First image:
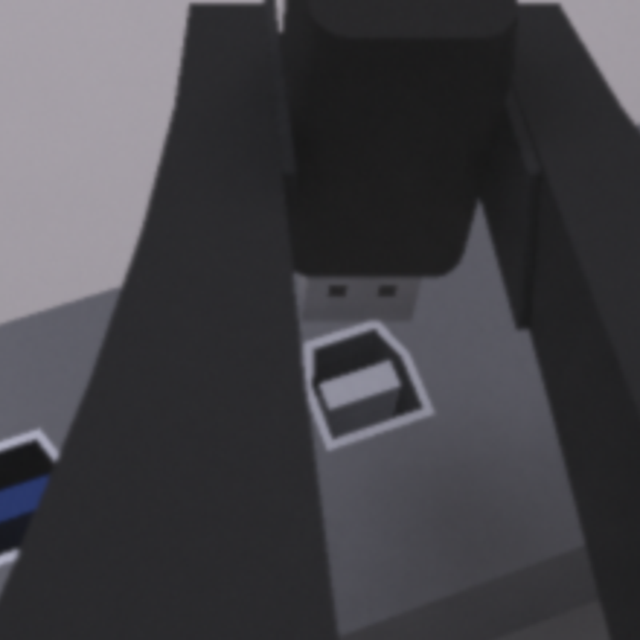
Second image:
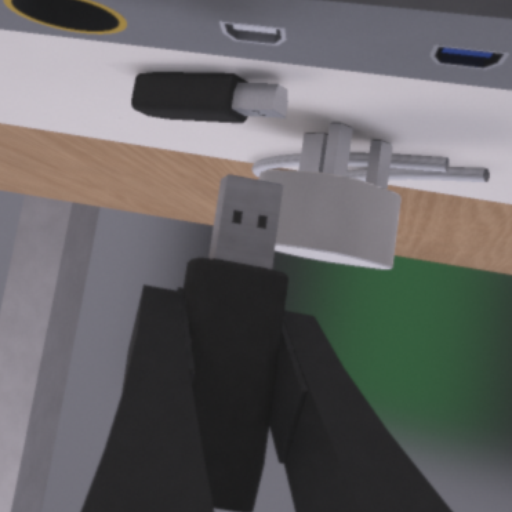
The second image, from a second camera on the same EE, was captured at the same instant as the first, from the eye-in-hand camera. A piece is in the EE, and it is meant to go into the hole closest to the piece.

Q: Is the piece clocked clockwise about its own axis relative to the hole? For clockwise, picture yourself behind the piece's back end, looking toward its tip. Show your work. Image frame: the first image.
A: Across its tip, its midline runs from [299, 274] to [406, 274]
Matched to the hole, that would run from [302, 291] to [402, 258]
So it's rolled about 18° clockwise
Answer: Yes
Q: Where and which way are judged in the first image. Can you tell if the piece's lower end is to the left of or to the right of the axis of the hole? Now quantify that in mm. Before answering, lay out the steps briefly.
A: Tip at [352, 274], hole at [360, 380]
Gap along the axis ≈ 22.2 mm
Pushed straight in, it lands at [331, 398]
Its miss has a component of 25.4 px left
Scale that way ≈ 12.2 px/mm
Offset = 25.4 / 12.2 = 2.1 mm
Answer: 2.1 mm left
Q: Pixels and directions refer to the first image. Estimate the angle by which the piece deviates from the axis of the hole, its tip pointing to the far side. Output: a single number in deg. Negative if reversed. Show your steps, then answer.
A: If it were straight, the piece would be seen about 26° from end-on
It's seen about 24° from end-on
Its back end leans 26 - 24 = 2° to the near side, so its tip points to the far side
Answer: +2
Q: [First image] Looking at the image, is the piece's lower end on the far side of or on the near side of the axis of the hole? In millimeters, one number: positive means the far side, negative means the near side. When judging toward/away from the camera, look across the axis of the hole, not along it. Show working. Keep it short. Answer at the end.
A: The first image: tip at [352, 274], hole at [360, 380]
The second image: tip at [249, 182], hole at [253, 34]
Let g be the gap along the axis, d the offset away from the first image's camera, and s the offset to the right in the first image
s ≈ -2.1 mm
In the first image it looks 7.0 mm out along the axis: 0.4 g + 0.92 d + 0.01 s = 7.0
In the second image it looks 20.9 mm out along the axis: 0.95 g + 0.27 d - 0.13 s = 20.9
Solving: g = 22.3 mm, d = -2.1 mm
Answer: -2.1
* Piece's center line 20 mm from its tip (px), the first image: [375, 145]
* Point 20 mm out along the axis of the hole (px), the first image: [382, 269]
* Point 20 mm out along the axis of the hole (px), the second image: [232, 164]
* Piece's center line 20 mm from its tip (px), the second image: [228, 324]
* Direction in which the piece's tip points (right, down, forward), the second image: [0.17, -0.96, 0.22]
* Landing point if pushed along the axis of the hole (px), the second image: [272, 34]
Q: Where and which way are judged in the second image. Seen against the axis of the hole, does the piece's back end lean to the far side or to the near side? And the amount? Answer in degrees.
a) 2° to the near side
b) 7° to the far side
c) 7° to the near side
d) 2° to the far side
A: a
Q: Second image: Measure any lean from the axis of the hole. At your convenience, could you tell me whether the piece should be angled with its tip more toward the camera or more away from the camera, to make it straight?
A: Toward
